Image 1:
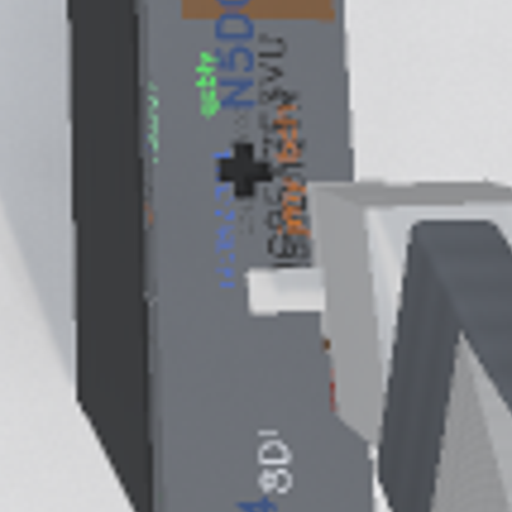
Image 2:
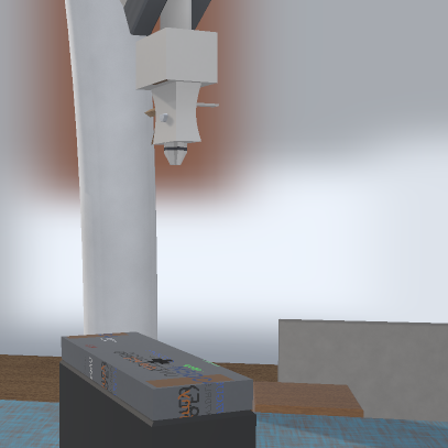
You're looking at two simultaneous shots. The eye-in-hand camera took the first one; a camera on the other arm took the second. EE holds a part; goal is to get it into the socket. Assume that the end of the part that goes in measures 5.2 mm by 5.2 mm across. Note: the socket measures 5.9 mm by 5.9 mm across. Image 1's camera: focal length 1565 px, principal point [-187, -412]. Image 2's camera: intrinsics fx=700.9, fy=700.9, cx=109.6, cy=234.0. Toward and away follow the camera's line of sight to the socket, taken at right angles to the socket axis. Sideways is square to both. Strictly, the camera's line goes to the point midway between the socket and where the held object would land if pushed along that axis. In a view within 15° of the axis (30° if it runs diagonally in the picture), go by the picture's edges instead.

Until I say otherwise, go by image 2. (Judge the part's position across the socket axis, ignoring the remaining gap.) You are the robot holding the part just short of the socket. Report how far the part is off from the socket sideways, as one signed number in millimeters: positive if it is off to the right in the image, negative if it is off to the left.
+3 mm
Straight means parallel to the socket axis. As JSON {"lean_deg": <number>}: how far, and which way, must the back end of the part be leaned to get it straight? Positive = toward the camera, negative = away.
{"lean_deg": -2}
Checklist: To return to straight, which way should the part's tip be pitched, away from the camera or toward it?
The tip should be pitched 2° toward the camera.
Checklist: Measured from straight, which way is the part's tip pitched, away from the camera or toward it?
The tip is pitched 2° away from the camera.
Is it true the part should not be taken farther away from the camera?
Yes
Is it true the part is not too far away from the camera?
No
